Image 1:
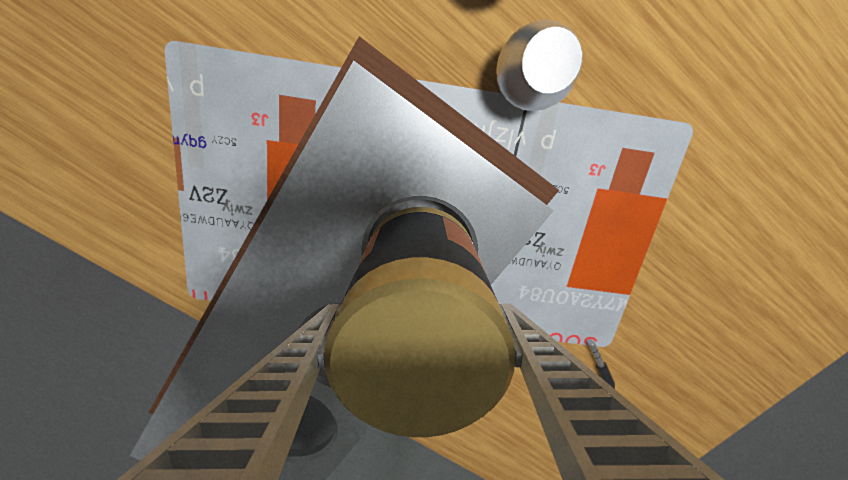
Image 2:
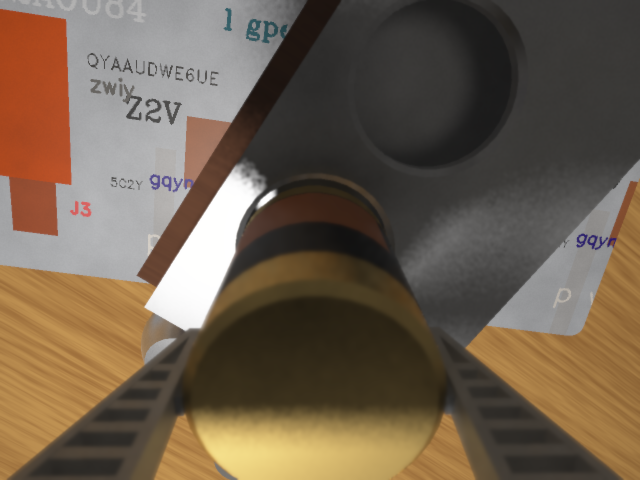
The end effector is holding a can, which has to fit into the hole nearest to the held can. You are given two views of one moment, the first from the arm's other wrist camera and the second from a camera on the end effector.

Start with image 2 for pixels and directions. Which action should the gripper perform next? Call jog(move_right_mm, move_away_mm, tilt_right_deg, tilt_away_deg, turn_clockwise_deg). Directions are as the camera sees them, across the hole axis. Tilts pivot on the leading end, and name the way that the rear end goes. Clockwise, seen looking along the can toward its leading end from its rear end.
jog(0.3, 0.4, 0, 0, 0)
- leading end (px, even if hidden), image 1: [420, 257]
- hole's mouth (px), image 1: [419, 253]
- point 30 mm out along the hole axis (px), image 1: [419, 283]
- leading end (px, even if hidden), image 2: [314, 256]
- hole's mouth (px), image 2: [314, 252]
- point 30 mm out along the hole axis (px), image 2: [315, 293]
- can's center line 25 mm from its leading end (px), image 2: [314, 290]
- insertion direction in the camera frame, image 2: [-0.01, -0.33, 0.94]
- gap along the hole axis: 4.0 mm
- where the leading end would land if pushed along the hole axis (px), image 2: [314, 251]
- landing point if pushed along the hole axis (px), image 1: [420, 254]
